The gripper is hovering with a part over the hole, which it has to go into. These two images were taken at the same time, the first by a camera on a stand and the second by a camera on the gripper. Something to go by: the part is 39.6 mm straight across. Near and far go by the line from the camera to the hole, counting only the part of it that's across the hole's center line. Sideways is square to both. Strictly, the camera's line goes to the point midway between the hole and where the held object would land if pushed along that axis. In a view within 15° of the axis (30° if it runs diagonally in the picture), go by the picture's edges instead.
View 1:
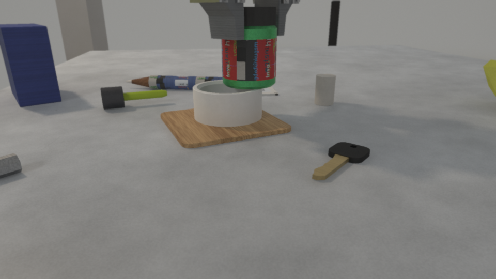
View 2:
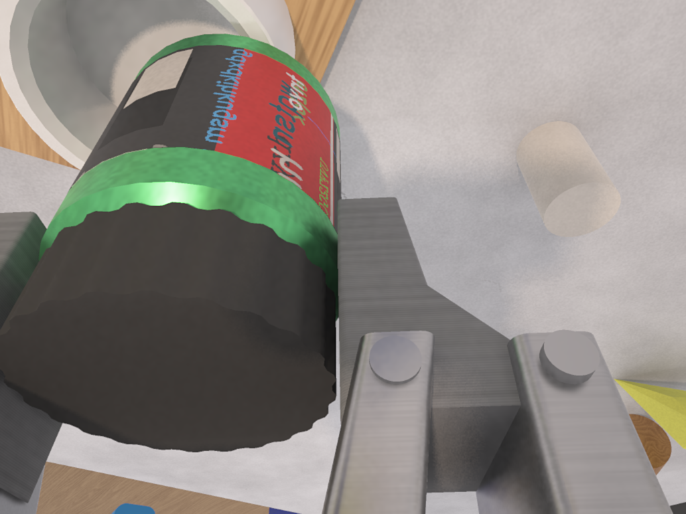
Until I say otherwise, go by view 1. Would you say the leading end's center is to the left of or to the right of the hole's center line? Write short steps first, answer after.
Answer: Leading end at [249, 84], hole at [227, 86]
Gap along the axis ≈ 0.1 mm
Pushed straight in, it lands at [249, 84]
Its miss has a component of 21.6 px to the right
Scale that way ≈ 1.35 px/mm
Offset = 21.6 / 1.35 = 16.0 mm
Final answer: Right

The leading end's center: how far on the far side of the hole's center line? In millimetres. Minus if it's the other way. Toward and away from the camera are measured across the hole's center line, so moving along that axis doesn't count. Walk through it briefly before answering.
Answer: View 1: leading end at [249, 84], hole at [227, 86]
View 2: leading end at [238, 133], hole at [148, 96]
Let g be the gap along the axis, d the offset away from view 1's camera, and s the offset to the right in view 1
s ≈ 16.0 mm
In view 1 it looks 1.2 mm out along the axis: 0.98 g + 0.21 d - 0.01 s = 1.2
In view 2 it looks -2.5 mm out along the axis: 0.56 g - 0.82 d + 0.13 s = -2.5
Solving: g = 0.2 mm, d = 5.7 mm
Final answer: +5.7

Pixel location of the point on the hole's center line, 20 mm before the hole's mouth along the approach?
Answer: [226, 58]

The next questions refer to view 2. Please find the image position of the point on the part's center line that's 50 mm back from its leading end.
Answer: [184, 358]

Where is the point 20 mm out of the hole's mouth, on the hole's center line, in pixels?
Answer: [114, 161]

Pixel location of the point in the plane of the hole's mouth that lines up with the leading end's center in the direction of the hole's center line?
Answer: [238, 132]
